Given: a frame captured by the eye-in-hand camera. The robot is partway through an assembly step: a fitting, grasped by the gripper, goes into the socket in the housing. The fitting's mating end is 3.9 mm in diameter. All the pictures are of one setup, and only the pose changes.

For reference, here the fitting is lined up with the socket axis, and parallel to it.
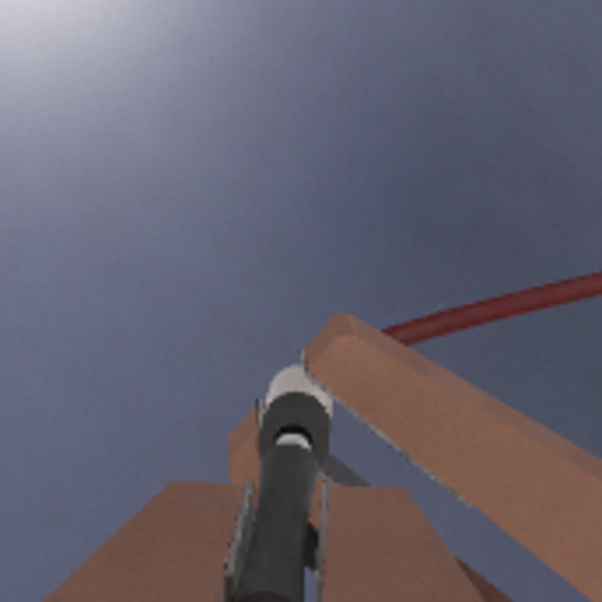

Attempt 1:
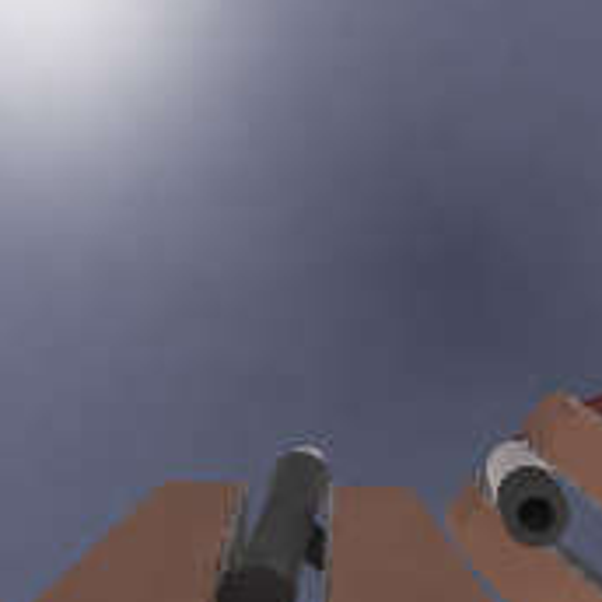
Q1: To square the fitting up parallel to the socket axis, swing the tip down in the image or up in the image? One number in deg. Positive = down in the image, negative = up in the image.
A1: -1.1
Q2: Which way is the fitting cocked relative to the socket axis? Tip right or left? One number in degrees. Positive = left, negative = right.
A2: -2.6
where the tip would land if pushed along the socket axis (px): (310, 439)

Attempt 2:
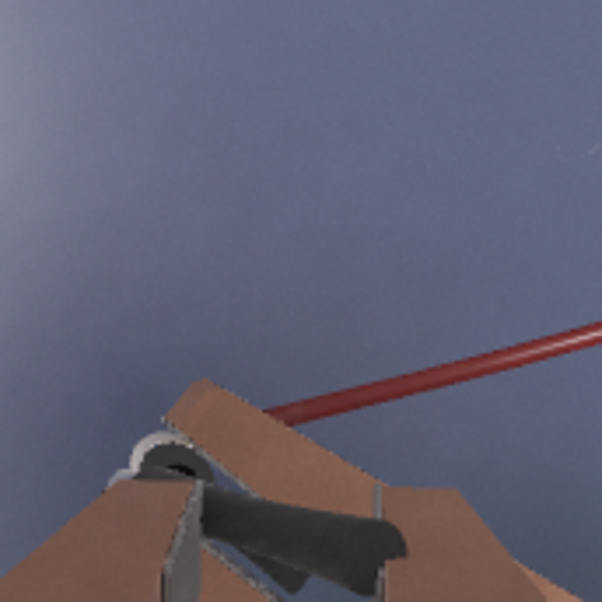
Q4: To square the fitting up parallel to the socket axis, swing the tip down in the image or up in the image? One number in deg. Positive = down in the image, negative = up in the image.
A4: 0.5
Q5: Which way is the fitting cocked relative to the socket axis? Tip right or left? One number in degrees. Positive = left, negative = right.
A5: 18.7
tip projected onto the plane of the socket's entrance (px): (124, 486)

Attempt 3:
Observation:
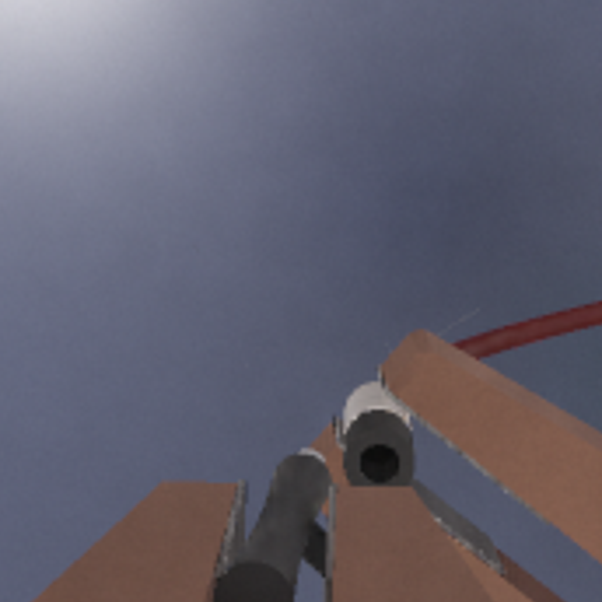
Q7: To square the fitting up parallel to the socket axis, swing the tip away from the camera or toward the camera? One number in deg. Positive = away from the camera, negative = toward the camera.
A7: -4.3
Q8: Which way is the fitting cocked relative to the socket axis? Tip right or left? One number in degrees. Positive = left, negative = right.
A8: -3.0
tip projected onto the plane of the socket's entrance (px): (308, 463)

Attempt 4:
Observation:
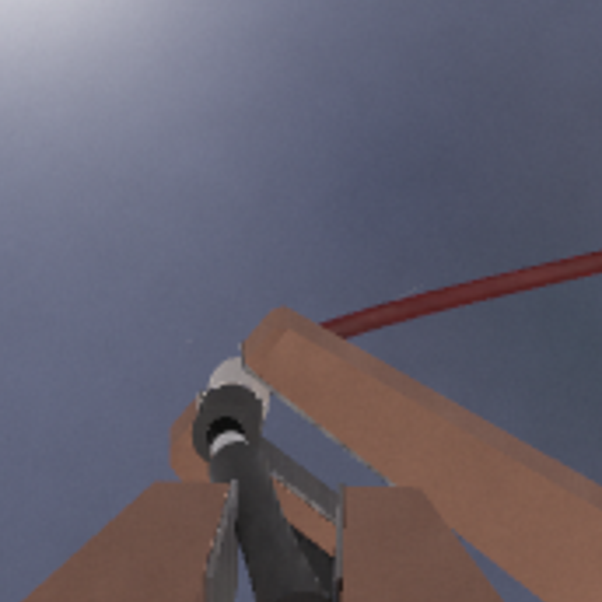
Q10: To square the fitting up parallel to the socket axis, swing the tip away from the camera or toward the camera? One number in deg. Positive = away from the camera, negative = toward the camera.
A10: -3.4
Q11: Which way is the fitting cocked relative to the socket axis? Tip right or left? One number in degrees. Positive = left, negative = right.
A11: 9.9
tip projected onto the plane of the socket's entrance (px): (237, 425)

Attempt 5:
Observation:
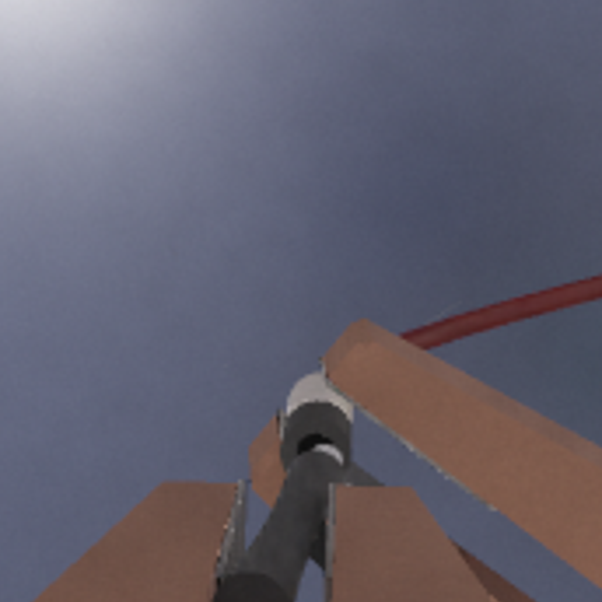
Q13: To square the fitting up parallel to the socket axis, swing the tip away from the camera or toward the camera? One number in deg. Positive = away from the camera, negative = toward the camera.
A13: -2.4
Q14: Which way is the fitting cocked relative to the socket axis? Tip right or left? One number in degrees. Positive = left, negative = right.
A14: -5.2
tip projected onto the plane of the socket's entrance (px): (324, 458)

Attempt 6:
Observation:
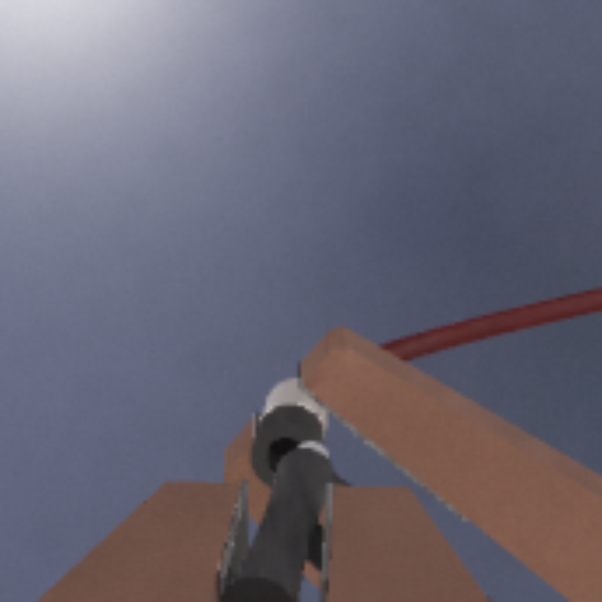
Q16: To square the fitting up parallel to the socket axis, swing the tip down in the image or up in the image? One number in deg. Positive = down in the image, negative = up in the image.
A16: -1.5
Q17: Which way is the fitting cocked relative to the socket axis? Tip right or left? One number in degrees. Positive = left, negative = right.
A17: -2.1
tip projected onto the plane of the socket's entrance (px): (312, 451)

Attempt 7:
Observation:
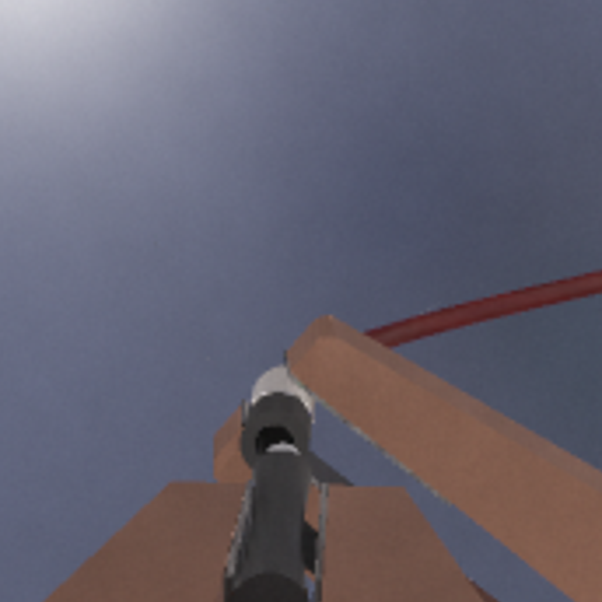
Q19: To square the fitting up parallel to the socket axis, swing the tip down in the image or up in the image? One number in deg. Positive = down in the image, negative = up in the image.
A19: -2.7
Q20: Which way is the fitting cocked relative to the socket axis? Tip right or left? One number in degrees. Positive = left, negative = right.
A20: 1.5
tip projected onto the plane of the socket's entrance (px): (285, 445)
